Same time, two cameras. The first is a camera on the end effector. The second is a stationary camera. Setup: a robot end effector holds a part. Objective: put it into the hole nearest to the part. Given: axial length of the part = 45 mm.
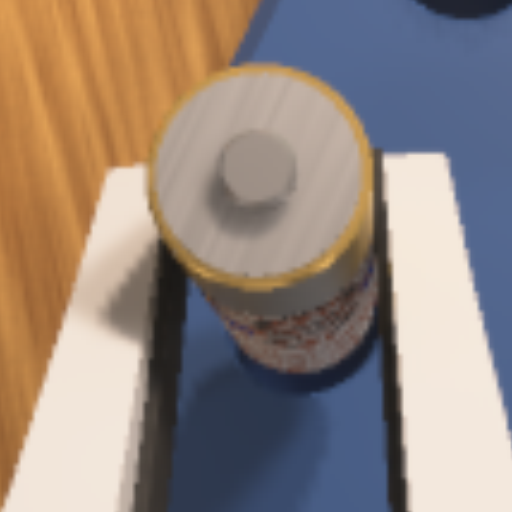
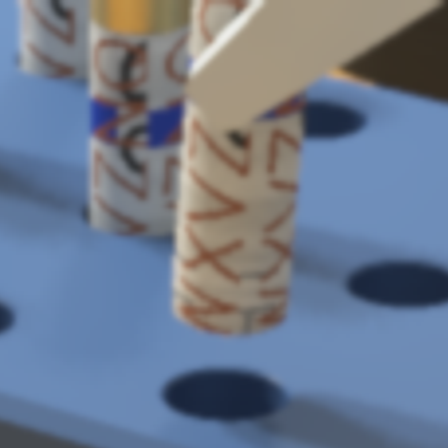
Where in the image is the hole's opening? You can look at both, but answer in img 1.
[302, 313]

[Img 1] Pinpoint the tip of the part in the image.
[298, 295]

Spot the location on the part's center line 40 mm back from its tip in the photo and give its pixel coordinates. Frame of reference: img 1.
[263, 189]

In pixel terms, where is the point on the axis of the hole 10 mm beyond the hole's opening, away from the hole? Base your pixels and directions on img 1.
[296, 287]

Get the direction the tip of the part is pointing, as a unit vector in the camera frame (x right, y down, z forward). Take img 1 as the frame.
[0.03, 0.28, 0.96]

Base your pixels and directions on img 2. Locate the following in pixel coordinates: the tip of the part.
[229, 314]

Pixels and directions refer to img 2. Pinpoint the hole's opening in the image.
[226, 393]

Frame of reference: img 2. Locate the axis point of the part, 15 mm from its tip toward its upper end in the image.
[241, 159]

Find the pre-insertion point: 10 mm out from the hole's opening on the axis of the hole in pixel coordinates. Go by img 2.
[227, 293]

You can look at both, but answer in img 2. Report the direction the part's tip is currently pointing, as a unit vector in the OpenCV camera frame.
[-0.04, 0.85, 0.53]

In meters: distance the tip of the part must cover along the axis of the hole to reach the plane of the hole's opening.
0.0079 m

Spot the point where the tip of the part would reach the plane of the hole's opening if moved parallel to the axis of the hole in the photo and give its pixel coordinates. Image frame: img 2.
[227, 393]

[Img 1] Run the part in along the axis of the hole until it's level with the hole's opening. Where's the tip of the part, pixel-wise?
[303, 315]

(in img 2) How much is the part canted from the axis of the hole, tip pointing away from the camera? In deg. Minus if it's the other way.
1

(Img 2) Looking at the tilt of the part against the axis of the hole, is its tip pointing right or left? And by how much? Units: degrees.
left, 3°

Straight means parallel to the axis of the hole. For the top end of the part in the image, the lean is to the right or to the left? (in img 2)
right

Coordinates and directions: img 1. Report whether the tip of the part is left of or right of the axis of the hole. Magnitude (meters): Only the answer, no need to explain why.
right, 0.0001 m
